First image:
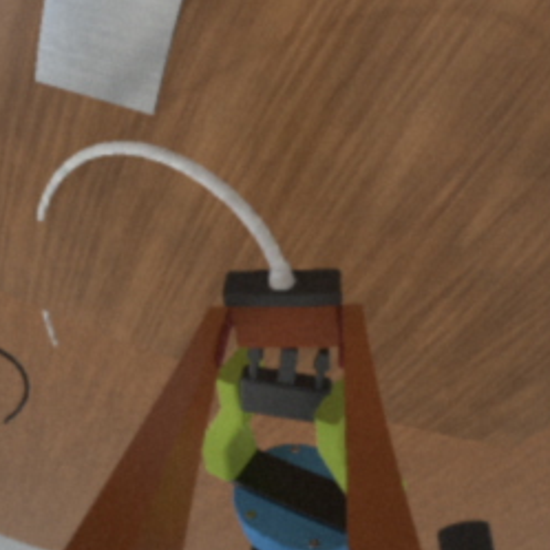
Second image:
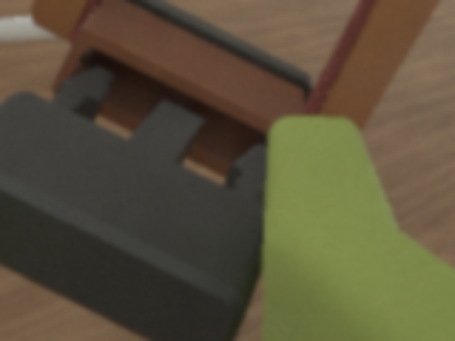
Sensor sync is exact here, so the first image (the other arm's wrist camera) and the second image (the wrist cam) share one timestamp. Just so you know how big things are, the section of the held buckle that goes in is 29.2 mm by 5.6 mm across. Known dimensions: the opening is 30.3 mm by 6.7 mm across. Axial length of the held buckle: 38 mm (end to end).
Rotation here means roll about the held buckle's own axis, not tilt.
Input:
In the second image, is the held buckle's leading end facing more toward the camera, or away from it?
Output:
away
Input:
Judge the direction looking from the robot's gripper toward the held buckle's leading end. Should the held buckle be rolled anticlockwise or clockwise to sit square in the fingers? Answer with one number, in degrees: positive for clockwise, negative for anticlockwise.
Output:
-22
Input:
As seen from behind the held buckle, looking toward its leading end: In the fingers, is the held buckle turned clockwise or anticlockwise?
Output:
clockwise
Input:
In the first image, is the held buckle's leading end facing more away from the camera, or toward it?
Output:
toward
